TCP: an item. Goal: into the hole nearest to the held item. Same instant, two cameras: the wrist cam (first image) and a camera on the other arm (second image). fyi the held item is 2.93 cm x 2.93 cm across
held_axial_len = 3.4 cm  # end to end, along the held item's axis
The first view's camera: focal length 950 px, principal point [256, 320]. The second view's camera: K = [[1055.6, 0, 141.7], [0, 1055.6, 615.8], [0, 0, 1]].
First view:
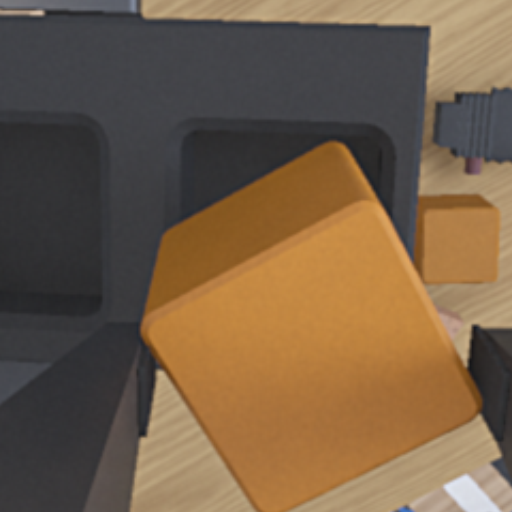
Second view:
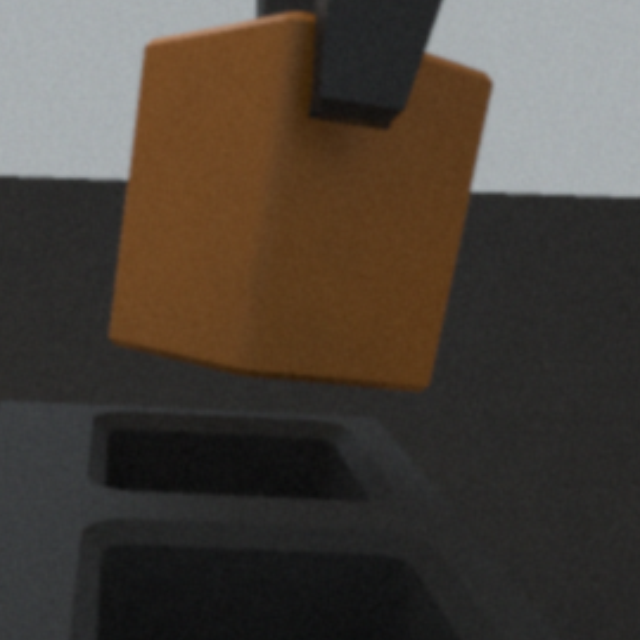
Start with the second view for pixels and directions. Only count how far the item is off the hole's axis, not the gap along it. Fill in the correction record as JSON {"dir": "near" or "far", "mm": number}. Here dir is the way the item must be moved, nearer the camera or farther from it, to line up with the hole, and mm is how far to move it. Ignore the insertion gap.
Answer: {"dir": "near", "mm": 4.0}
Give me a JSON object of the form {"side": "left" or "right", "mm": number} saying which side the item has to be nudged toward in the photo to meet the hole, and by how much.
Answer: {"side": "left", "mm": 3.0}
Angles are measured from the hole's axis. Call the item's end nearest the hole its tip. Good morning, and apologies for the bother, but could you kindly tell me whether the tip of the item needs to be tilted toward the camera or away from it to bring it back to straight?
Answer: Away
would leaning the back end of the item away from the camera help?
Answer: no
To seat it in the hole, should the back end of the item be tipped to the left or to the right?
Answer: left
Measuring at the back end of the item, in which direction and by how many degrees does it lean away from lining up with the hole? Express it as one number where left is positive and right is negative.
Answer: -4°
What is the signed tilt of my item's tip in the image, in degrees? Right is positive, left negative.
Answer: -4°
